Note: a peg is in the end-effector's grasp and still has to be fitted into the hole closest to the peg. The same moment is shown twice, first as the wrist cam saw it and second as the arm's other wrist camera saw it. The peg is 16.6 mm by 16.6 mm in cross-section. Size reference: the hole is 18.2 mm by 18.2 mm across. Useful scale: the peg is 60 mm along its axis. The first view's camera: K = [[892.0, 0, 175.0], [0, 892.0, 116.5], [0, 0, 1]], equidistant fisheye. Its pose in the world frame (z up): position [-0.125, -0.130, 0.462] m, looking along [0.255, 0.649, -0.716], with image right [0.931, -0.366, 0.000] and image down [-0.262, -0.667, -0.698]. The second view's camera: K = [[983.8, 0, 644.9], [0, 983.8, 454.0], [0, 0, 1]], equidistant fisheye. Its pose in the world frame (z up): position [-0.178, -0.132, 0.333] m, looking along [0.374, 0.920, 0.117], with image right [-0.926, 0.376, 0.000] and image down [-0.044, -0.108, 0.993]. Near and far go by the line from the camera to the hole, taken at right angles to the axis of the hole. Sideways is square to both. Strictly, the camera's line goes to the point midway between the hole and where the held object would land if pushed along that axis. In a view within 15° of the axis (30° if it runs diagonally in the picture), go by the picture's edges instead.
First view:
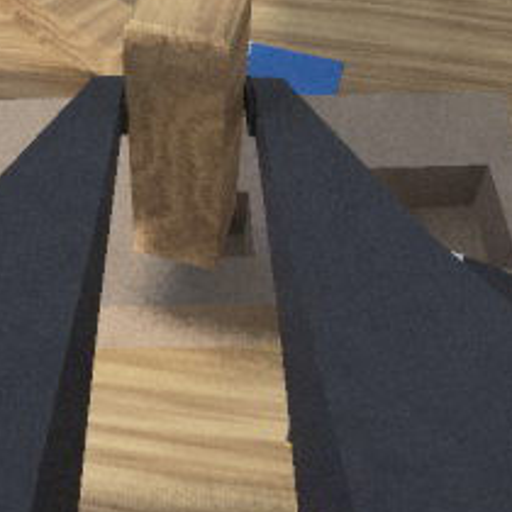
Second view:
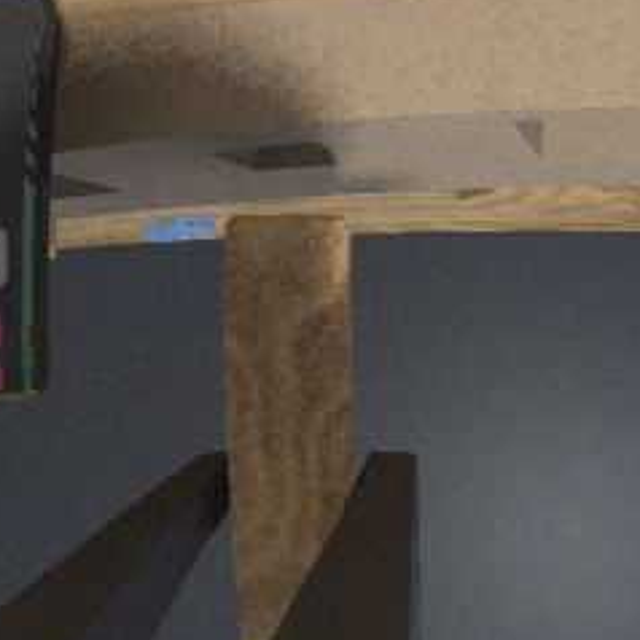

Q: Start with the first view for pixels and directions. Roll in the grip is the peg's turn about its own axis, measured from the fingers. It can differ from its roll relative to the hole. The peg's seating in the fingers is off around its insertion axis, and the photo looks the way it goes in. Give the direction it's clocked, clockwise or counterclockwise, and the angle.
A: clockwise, 16°
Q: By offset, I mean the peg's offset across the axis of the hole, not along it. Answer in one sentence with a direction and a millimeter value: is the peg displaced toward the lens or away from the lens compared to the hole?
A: It is displaced 11 mm toward the lens.
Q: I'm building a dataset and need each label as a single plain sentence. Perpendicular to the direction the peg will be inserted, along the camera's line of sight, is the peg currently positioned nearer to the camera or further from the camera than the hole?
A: It is positioned nearer to the camera.
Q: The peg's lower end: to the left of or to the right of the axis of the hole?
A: Left
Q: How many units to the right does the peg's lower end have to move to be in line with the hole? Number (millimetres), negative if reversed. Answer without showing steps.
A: 5
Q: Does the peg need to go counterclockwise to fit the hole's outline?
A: Yes
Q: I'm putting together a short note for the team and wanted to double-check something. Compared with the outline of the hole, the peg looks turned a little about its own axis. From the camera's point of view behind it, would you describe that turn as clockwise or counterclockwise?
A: Clockwise
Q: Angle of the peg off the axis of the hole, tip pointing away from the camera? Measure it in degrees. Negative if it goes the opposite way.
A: 0
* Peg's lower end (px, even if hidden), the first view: (186,231)
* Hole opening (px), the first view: (210,224)
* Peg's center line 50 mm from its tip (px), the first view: (189,46)
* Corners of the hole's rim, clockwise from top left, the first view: (169,193), (248,191), (254,256), (170,258)
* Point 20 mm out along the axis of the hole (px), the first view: (213,164)
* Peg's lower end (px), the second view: (291,220)
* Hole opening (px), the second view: (283,157)
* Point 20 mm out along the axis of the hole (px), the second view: (281,288)
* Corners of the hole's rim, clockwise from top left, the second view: (204,152), (317,142), (358,163), (254,171)
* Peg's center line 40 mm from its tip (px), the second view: (296,506)
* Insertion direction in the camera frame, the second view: [0.00, -0.99, -0.12]
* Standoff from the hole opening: 11 mm
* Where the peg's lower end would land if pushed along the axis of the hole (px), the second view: (292,142)
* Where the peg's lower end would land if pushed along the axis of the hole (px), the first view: (185,263)
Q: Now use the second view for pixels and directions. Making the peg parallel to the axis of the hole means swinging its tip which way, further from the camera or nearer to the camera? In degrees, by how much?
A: 0°
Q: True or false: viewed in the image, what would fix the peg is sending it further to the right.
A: False
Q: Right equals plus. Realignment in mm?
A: -1 mm
